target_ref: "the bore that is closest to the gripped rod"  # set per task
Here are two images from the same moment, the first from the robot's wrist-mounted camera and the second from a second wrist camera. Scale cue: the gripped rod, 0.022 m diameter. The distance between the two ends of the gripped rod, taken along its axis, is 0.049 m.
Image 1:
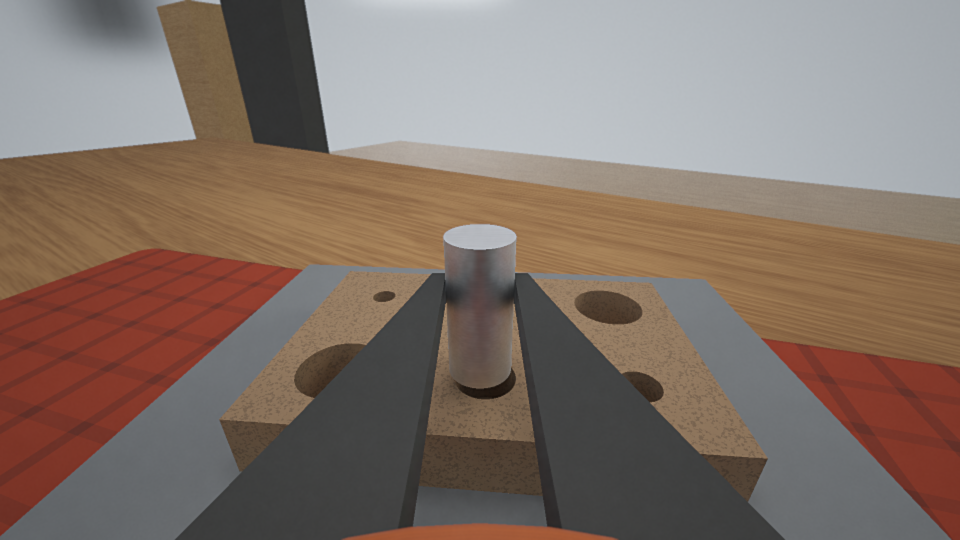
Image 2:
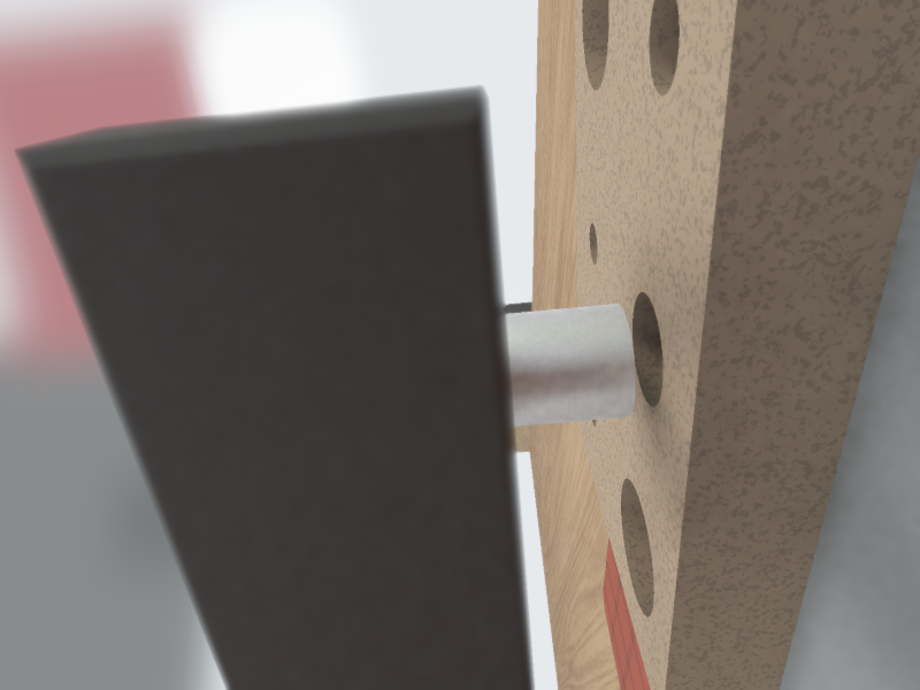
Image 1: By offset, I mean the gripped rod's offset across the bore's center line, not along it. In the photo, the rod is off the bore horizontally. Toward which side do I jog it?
The right side
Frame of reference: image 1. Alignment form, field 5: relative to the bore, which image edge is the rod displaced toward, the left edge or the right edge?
Left edge
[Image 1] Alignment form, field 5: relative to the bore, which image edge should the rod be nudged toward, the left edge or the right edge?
Right edge
